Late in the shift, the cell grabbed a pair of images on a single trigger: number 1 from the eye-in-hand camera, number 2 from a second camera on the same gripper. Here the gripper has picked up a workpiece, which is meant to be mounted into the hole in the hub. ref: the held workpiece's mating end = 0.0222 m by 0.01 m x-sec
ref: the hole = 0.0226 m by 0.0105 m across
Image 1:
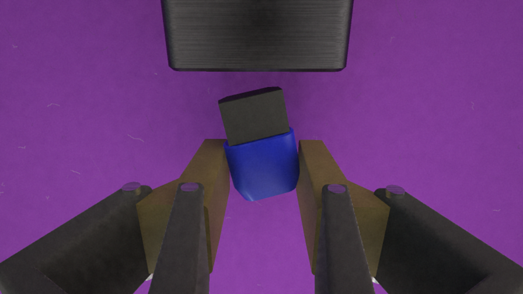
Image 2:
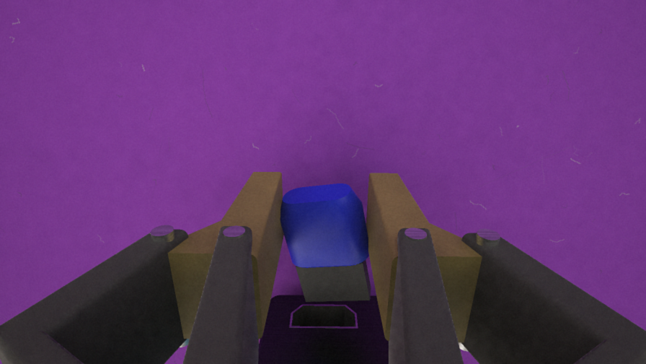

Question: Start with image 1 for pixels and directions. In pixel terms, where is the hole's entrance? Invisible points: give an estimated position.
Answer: [264, 58]
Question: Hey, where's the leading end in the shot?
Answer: [248, 93]
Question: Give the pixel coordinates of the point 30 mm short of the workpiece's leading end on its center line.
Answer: [265, 169]
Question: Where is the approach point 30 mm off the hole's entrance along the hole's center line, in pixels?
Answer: [264, 140]
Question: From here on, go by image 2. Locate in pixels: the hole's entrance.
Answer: [323, 315]
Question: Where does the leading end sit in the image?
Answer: [339, 291]
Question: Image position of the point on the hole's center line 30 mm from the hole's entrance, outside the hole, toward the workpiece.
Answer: [323, 244]
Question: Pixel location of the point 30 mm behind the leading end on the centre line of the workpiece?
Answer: [322, 218]
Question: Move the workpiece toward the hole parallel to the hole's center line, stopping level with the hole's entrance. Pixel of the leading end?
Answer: [338, 317]
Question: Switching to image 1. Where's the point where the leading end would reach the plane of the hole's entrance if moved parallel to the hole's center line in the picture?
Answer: [248, 58]
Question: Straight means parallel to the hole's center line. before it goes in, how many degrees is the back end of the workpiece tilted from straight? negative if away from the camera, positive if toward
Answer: +3.4°
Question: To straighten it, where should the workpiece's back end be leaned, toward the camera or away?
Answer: It should be leaned away from the camera.
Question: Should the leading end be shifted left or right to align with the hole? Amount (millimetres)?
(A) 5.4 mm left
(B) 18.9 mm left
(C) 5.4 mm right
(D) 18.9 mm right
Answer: C
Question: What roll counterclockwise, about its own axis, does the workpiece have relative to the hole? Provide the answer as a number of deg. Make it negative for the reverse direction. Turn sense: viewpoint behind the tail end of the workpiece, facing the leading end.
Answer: -9.9
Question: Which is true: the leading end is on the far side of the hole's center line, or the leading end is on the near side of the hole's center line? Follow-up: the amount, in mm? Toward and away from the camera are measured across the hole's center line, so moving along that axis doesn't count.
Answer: Near side, 0.8 mm
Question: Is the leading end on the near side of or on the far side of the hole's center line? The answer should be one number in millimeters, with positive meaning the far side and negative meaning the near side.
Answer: -0.8
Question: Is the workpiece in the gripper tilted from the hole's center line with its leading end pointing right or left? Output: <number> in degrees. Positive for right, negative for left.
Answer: -11.5
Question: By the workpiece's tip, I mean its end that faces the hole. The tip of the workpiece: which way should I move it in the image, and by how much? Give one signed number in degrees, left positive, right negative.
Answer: -11.5°
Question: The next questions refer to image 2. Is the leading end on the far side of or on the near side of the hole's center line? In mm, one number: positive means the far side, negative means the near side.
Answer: -0.8
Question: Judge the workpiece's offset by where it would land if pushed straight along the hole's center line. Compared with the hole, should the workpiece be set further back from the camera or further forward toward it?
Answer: Further back
